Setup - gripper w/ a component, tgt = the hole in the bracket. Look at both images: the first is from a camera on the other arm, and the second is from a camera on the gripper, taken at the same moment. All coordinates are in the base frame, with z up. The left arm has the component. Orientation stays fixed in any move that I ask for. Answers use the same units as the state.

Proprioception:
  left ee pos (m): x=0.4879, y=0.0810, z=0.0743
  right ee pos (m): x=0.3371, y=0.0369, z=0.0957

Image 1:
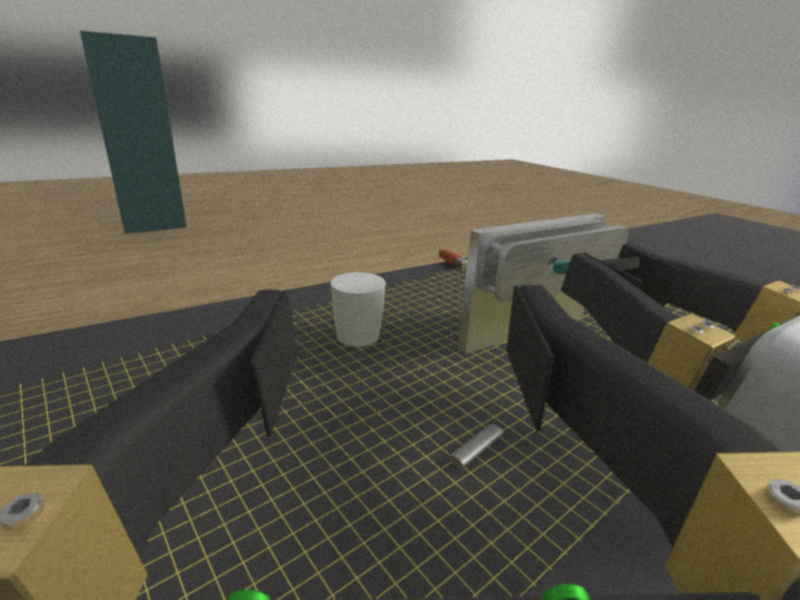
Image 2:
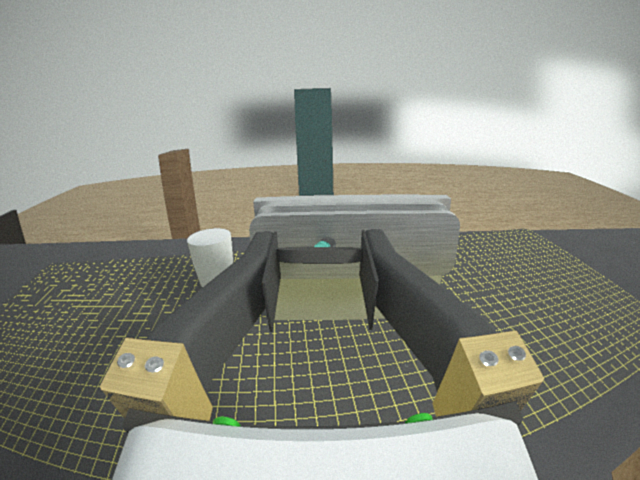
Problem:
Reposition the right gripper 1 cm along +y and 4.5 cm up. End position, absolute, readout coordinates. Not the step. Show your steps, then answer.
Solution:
Now at x=0.3371, y=0.0369, z=0.0957
Move by x=0.0000, y=0.0100, z=0.0450
x: 0.3371 + 0.0000 = 0.3371
y: 0.0369 + 0.0100 = 0.0469
z: 0.0957 + 0.0450 = 0.1407
So: x=0.3371, y=0.0469, z=0.1407
